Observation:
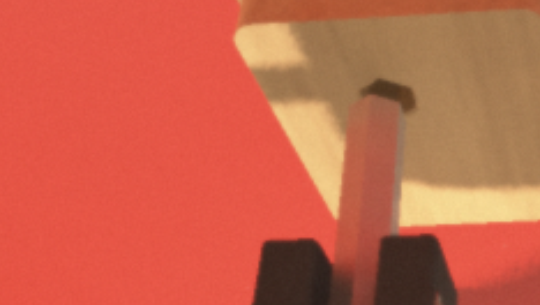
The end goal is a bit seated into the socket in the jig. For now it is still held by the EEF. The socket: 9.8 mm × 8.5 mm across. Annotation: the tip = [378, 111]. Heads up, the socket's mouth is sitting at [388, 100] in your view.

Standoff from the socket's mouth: 5.6 mm
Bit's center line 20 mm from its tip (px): [369, 219]
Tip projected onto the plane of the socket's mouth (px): [380, 82]
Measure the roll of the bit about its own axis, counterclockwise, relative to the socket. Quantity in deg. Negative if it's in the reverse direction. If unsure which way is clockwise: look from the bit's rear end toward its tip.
-1
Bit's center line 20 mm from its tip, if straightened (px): [367, 221]
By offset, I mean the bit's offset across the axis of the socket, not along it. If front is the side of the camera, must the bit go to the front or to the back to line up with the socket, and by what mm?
To the back, 4.3 mm.
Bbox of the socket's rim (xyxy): [359, 81, 416, 118]
